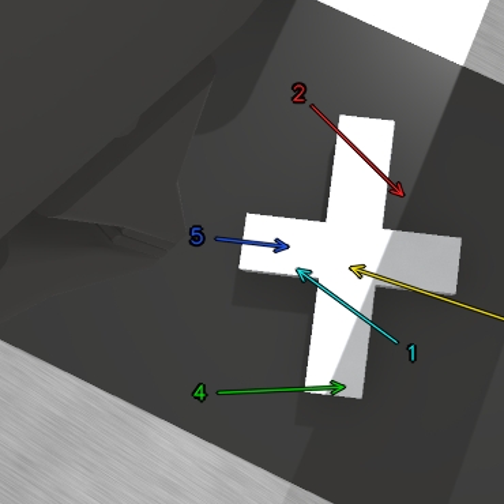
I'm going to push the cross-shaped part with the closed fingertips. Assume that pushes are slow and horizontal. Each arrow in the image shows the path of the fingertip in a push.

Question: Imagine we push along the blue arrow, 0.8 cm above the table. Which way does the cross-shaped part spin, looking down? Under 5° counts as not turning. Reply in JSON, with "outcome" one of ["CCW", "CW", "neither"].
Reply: {"outcome": "neither"}
